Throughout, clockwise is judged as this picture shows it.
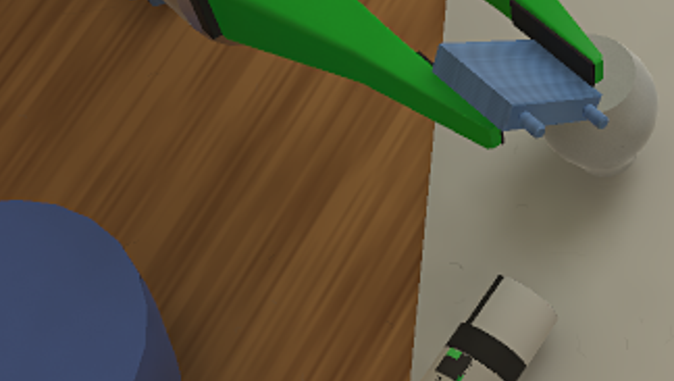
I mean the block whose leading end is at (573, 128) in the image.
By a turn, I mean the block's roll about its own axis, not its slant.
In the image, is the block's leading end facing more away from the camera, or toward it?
Toward

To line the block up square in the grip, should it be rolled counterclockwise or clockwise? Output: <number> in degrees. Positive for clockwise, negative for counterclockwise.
-27.9

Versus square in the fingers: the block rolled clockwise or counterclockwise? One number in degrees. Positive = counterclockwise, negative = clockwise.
-27.9
